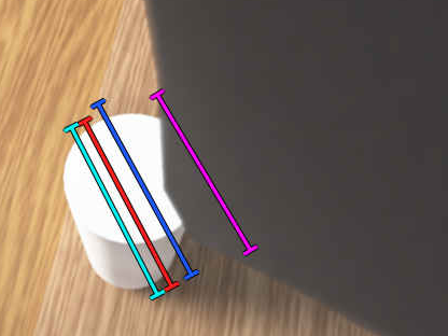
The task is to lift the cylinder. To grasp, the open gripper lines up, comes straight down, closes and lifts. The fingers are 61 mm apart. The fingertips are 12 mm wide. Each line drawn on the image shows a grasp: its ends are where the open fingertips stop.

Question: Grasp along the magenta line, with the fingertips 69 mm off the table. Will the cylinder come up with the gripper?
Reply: No.
